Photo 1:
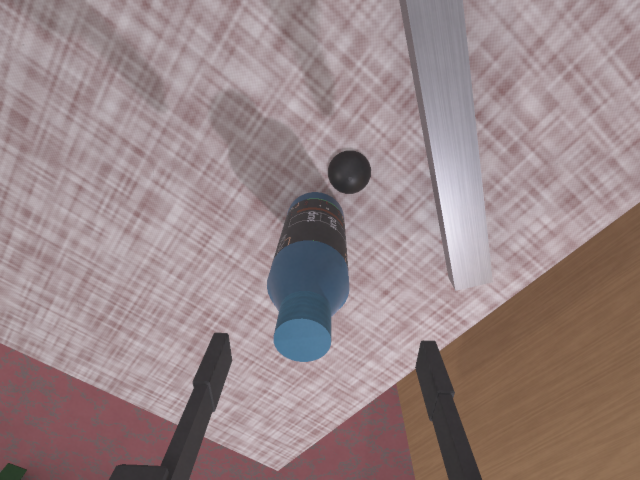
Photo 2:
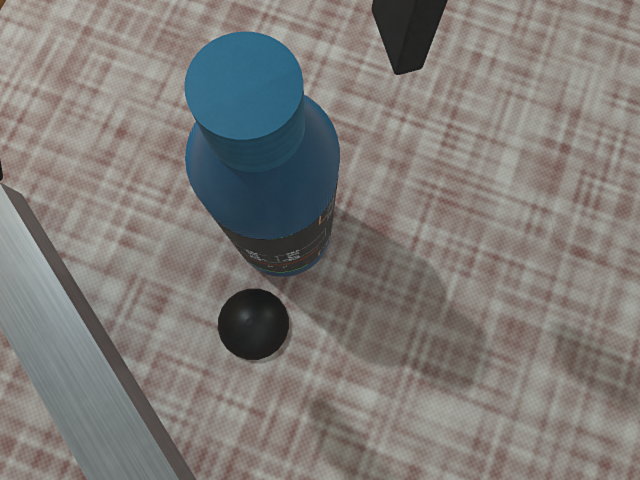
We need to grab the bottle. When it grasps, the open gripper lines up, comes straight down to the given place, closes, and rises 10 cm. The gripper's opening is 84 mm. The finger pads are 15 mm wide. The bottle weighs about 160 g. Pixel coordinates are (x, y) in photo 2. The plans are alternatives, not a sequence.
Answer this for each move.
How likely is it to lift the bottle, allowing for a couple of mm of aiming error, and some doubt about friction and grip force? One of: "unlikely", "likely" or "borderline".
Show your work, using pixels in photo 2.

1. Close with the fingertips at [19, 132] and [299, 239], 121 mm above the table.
Way in: clear.
Between the pads: nothing. They close 4 mm to the side of it.
Answer: unlikely

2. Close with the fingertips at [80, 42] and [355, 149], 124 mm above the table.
Way in: clear.
The fingers overlap it by 20 mm from their tips.
Width at the pads: 29 mm
Once gripped, the pads press on it head-on.
Weight: about 160 g
Center of mass: [273, 192], 3 mm horizontally from the middle of where it's gripped
The pads can hold that.
Answer: likely

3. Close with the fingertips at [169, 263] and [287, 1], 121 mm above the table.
Way in: clear.
The fingers overlap it by 23 mm from their tips.
Width at the pads: 27 mm
Once gripped, the pads press on it head-on.
Weight: about 160 g
Center of mass: [273, 192], 6 mm horizontally from the middle of where it's gripped
The pads can hold that.
Answer: likely

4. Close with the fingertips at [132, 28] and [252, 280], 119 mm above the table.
Way in: clear.
The fingers overlap it by 25 mm from their tips.
They only catch its edge, so the first finger pushes it aside.
Answer: unlikely

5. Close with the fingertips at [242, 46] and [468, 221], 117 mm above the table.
Way in: clear.
The fingers overlap it by 27 mm from their tips.
They only catch its edge, so the first finger pushes it aside.
Answer: unlikely
